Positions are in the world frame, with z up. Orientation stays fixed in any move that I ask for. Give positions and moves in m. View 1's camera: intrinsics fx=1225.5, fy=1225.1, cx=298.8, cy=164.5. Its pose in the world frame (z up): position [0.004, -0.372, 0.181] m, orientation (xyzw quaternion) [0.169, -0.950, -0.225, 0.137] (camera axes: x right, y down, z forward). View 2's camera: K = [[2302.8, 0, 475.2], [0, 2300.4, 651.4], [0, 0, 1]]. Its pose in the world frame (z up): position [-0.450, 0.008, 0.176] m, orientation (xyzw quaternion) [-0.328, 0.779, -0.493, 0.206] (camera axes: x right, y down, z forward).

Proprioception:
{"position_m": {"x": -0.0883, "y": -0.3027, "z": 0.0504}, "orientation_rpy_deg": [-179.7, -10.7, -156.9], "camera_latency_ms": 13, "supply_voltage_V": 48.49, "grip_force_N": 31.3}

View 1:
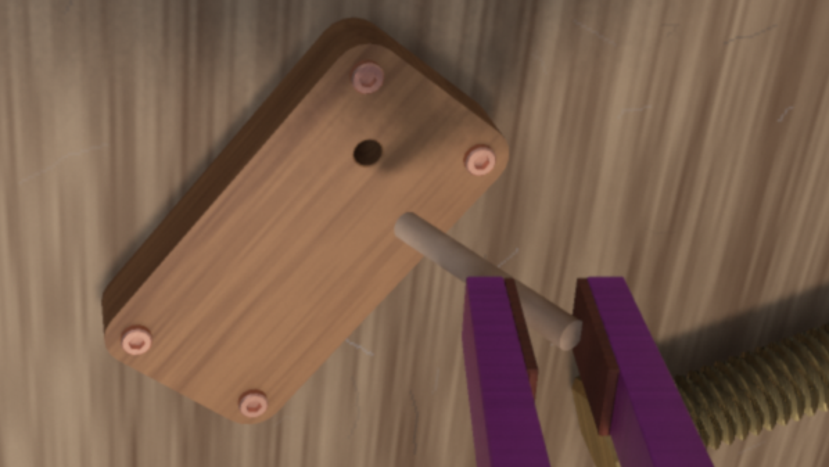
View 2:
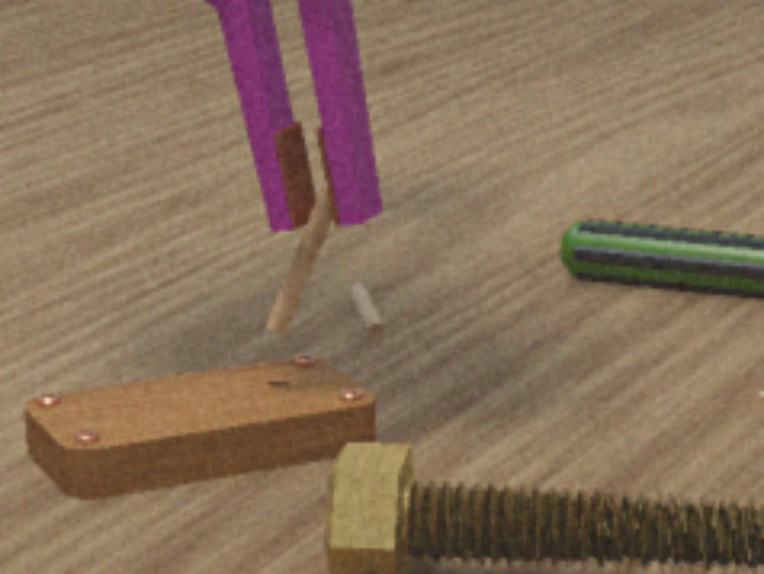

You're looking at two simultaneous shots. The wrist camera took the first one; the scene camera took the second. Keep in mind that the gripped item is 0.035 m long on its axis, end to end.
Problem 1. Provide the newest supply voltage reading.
48.49 V
